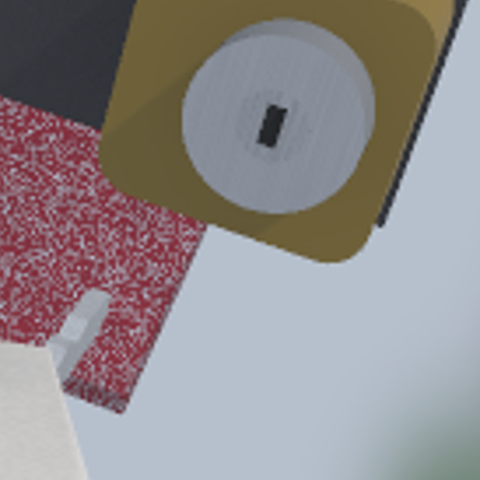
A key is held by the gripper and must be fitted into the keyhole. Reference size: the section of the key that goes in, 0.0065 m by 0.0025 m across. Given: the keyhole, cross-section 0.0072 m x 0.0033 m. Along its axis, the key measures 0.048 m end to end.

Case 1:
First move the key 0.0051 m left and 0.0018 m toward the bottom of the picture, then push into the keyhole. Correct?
Not yet. That move goes the wrong way. Swing the key's back end 3° toward the top of the picture, pivoting on its tip. Shift the key 0.0051 m right and 0.0018 m toward the bottom of the picture. Then slide it straight in.

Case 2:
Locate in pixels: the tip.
(100, 297)

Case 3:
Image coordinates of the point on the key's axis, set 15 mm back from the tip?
(60, 353)

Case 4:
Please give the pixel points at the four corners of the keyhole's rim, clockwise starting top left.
(268, 103), (287, 109), (274, 149), (256, 143)

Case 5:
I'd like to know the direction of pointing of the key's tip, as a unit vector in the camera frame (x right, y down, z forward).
[0.35, -0.44, 0.83]

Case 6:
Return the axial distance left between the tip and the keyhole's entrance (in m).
0.0801 m

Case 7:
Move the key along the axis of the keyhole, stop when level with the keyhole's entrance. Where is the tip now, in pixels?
(242, 112)
